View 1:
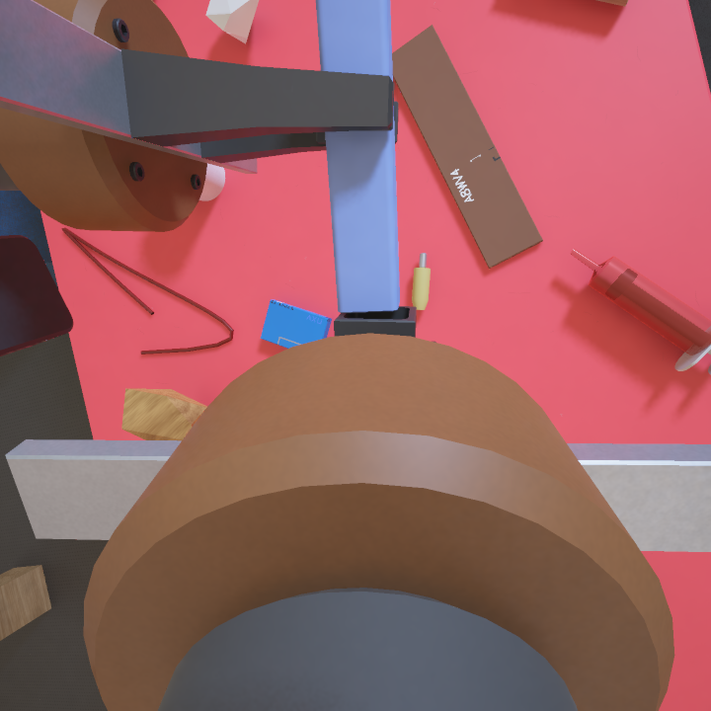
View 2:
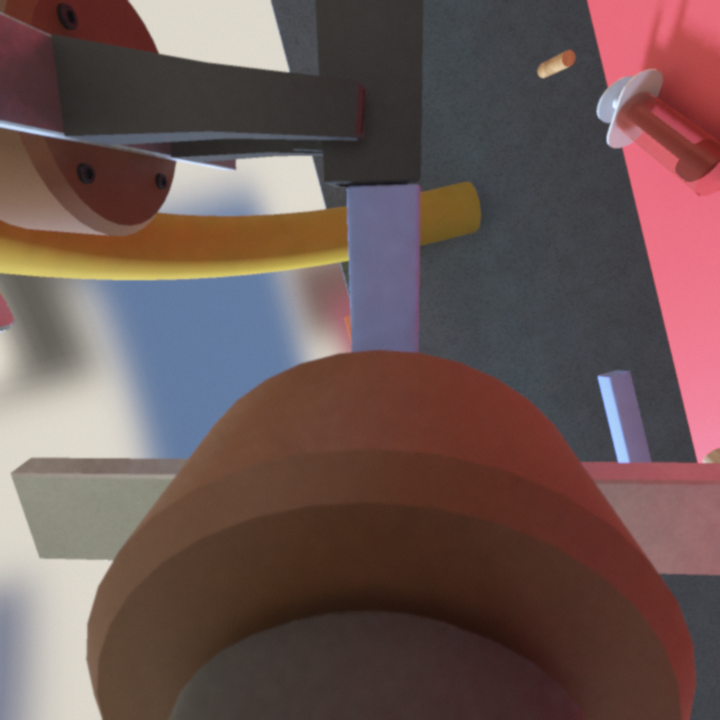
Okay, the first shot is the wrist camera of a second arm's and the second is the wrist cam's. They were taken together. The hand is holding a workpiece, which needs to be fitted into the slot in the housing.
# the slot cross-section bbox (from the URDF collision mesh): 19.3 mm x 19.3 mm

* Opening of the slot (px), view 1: [377, 312]
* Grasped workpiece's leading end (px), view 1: [370, 306]
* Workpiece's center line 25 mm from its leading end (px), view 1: [366, 224]
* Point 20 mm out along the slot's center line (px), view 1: [378, 246]
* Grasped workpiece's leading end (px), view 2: [383, 188]
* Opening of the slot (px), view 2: [373, 184]
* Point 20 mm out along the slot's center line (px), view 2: [375, 260]
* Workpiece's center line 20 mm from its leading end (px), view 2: [384, 266]
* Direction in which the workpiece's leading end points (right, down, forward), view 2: [-0.02, -0.96, -0.27]
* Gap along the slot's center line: 1.2 mm
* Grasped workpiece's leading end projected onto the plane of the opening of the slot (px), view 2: [383, 183]
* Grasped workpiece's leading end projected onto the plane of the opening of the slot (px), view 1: [370, 310]
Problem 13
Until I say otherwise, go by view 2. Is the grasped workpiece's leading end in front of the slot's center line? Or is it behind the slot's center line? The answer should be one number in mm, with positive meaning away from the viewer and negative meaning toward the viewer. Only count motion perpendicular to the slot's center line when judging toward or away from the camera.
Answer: -2.7
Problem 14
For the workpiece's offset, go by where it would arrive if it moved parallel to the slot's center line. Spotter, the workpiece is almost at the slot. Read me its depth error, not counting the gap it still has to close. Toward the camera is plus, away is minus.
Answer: +2.7 mm
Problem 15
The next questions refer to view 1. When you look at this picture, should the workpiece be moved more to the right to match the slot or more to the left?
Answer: right
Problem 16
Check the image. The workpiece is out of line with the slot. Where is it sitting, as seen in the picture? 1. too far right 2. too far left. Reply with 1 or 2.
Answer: 2
